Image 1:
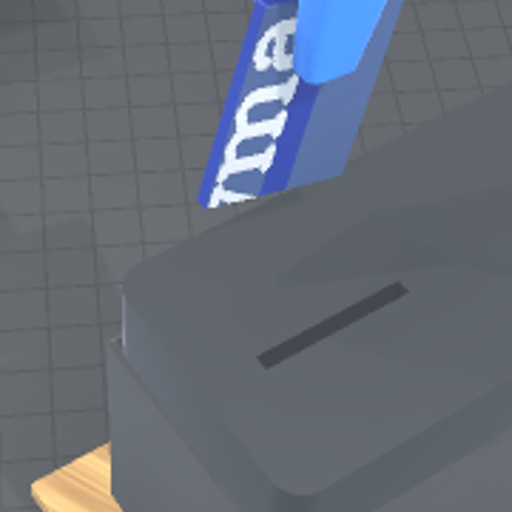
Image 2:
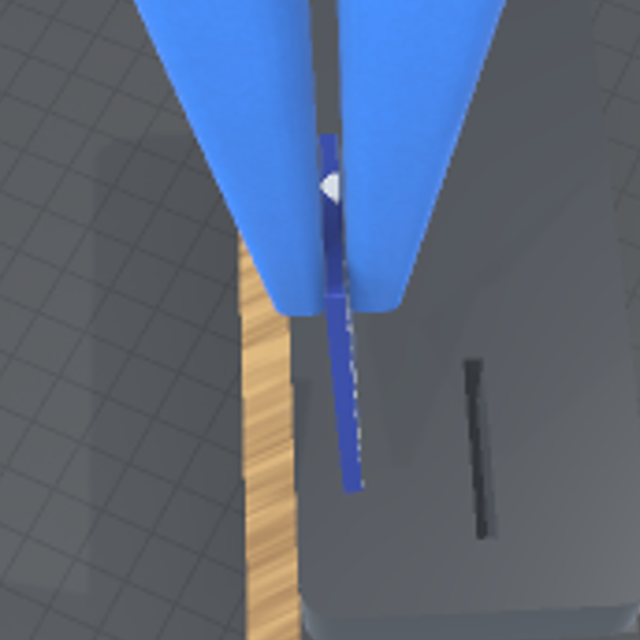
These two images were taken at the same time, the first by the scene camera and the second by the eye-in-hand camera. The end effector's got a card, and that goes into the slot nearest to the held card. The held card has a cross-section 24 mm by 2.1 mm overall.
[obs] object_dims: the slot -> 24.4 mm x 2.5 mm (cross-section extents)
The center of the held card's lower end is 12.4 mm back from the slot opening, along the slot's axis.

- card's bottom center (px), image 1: [270, 188]
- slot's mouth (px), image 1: [334, 323]
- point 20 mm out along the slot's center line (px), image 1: [346, 227]
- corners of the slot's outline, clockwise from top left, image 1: [255, 357], [398, 280], [409, 292], [266, 369]
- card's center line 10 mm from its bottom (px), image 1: [290, 130]
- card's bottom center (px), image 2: [349, 412]
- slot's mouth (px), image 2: [480, 446]
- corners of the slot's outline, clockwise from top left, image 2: [463, 359], [483, 358], [497, 537], [477, 538]
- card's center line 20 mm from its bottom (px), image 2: [338, 293]
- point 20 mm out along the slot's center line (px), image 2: [491, 378]
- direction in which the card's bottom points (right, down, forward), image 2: [0.06, 0.59, 0.81]
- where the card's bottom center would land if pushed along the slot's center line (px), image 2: [351, 452]
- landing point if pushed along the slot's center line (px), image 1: [266, 247]

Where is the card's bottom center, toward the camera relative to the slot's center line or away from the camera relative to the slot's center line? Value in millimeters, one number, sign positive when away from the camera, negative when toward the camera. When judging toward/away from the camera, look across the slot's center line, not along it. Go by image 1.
12.4

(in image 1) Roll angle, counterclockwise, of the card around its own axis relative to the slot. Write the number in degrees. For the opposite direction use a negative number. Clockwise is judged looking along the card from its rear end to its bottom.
0

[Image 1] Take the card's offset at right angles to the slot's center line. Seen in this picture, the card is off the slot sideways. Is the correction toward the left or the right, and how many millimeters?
Toward the right, 10.5 mm

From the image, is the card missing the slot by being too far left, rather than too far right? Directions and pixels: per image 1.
Yes

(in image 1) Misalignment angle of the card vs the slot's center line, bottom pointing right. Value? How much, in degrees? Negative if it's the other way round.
-11

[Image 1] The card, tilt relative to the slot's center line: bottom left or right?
left

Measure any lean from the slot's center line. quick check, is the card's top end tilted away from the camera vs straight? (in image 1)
yes

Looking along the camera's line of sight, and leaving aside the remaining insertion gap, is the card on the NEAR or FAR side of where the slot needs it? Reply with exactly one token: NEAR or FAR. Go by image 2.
NEAR

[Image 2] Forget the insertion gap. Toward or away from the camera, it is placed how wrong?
Too much toward the camera
